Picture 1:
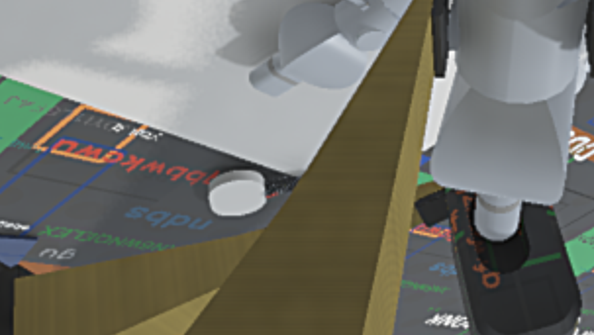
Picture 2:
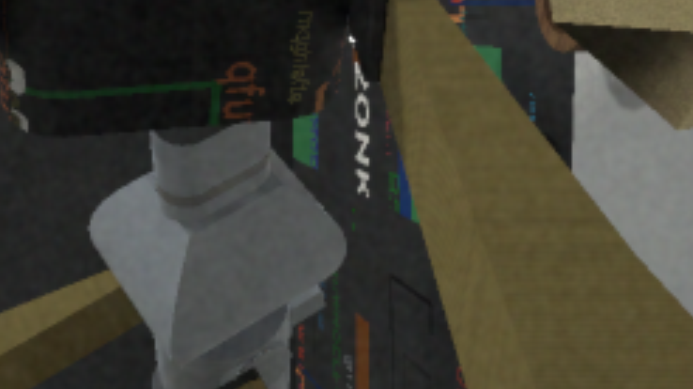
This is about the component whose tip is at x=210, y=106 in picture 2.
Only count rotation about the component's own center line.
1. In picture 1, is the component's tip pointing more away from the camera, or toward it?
away

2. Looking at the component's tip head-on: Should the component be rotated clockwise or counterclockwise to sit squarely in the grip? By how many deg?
clockwise, 9 deg
